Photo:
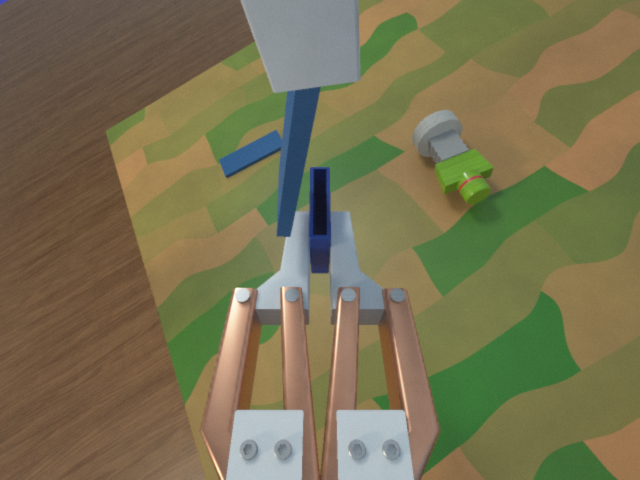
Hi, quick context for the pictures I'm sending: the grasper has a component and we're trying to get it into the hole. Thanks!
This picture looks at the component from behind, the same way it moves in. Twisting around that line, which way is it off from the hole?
Counterclockwise.
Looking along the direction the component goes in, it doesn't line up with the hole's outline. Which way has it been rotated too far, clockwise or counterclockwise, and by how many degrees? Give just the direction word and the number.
counterclockwise 2
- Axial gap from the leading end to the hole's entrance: 3 mm
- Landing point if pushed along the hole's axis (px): [285, 207]
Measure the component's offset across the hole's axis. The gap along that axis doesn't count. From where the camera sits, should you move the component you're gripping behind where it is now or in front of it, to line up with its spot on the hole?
Behind
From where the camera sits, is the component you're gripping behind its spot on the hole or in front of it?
In front
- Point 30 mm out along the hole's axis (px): [319, 138]
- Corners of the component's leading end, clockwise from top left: [278, 171], [291, 172], [290, 237], [276, 236]
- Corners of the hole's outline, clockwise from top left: [313, 169], [326, 169], [327, 235], [312, 235]
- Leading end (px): [284, 202]
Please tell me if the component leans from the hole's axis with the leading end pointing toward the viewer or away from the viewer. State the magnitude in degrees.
2° toward
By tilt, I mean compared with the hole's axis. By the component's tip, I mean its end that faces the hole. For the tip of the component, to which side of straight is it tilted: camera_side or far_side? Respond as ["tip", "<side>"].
["tip", "camera_side"]
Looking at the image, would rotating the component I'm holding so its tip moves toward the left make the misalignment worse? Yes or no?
Yes
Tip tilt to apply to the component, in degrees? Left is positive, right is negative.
-10°
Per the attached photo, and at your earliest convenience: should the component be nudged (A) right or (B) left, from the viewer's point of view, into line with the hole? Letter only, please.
A
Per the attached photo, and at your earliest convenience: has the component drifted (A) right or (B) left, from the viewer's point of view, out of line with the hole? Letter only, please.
B
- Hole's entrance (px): [319, 200]
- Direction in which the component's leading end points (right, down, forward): [-0.18, 0.49, 0.85]
